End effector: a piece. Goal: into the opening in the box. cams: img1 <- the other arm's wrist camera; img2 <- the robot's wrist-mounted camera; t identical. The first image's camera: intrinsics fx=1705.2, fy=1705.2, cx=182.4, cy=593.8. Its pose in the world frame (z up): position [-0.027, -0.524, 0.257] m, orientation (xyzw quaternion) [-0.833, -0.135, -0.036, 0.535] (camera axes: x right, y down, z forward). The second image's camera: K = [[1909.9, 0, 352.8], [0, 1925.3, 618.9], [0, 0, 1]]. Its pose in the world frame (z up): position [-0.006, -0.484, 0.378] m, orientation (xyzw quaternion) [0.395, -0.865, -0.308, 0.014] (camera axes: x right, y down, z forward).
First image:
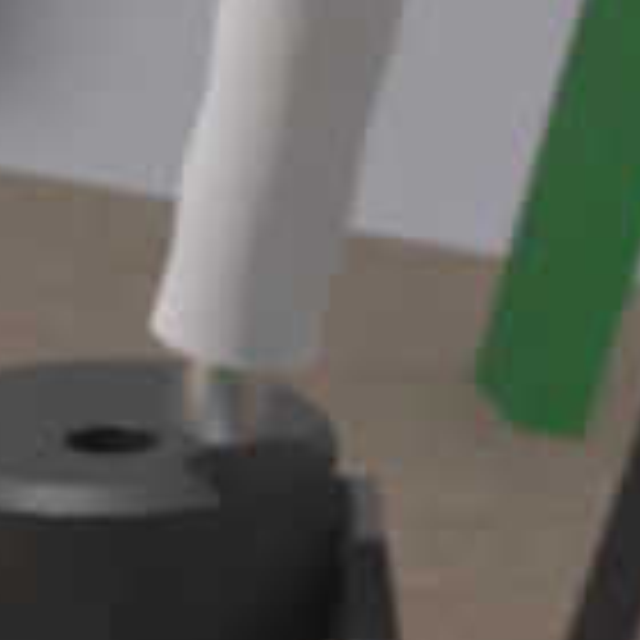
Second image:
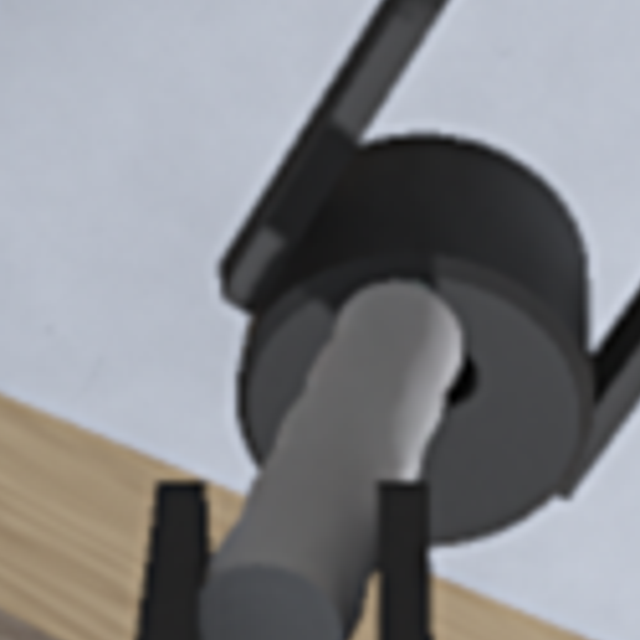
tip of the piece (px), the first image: (213, 425)
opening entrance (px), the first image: (112, 438)
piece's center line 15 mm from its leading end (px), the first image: (260, 224)
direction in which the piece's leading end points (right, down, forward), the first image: [-0.21, 0.87, 0.45]
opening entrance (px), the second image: (441, 378)
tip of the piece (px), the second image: (411, 315)
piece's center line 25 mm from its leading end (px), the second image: (357, 433)
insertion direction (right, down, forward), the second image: [0.07, -0.67, 0.74]
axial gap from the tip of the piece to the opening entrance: 3.0 mm
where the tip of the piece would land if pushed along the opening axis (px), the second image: (412, 297)
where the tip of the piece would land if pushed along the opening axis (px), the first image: (213, 464)

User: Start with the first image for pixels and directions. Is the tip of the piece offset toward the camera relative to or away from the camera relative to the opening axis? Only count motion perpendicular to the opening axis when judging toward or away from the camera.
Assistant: toward

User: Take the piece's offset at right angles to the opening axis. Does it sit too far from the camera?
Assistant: No.

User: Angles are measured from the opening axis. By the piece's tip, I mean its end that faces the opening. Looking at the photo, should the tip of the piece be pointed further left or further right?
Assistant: It should be pointed further right.

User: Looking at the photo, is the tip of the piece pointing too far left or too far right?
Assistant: It's pointing too far left.

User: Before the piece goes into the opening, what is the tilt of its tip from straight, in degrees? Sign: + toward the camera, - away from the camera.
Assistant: -4°

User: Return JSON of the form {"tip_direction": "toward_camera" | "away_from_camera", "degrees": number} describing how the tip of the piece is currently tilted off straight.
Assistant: {"tip_direction": "away_from_camera", "degrees": 4}

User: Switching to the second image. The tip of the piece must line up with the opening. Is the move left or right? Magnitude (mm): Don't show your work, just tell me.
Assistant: 3.4 mm right

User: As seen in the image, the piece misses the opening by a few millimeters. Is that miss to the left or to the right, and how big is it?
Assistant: To the left, 3.4 mm

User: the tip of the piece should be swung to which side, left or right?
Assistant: left

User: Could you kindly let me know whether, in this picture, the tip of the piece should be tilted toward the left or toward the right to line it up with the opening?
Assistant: The tip should be tilted toward the left.
